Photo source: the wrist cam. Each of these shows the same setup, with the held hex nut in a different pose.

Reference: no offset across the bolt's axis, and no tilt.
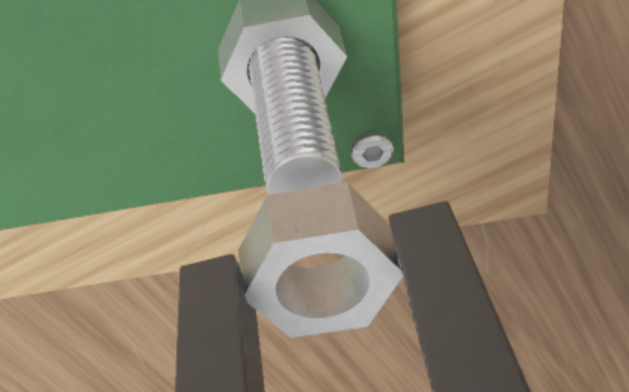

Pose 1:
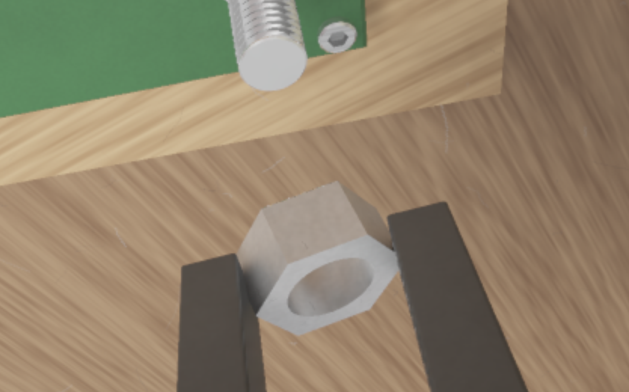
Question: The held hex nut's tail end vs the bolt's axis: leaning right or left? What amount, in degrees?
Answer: Right, 14°
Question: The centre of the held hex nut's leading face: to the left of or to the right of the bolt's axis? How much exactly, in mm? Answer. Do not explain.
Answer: Left, 0.1 mm

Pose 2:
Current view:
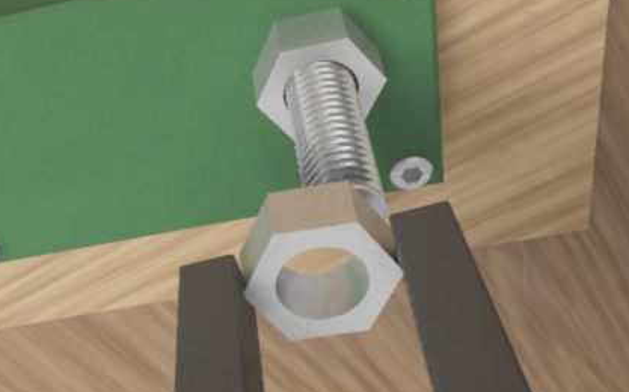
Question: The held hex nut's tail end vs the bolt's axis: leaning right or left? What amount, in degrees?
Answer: 0°
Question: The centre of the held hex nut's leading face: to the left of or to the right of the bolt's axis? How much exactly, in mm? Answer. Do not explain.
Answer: Left, 4.5 mm

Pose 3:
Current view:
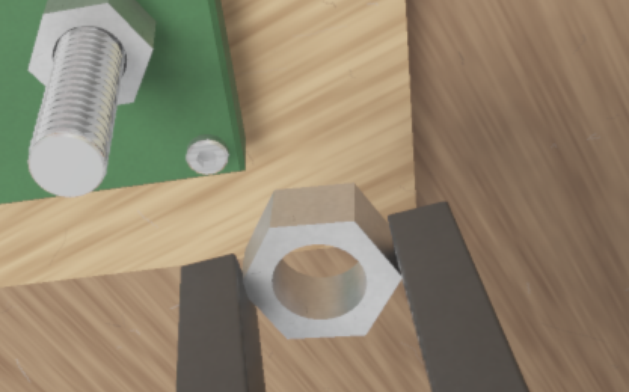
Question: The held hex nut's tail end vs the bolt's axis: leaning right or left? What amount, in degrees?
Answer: Left, 6°
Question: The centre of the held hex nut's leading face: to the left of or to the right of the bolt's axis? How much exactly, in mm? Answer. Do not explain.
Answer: Right, 31.5 mm

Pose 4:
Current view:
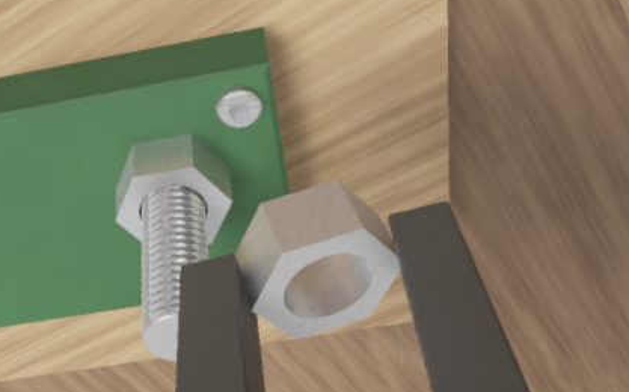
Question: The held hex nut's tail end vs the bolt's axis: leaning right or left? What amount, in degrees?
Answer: Right, 12°
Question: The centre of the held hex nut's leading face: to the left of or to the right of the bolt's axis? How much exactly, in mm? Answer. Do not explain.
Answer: Right, 17.3 mm
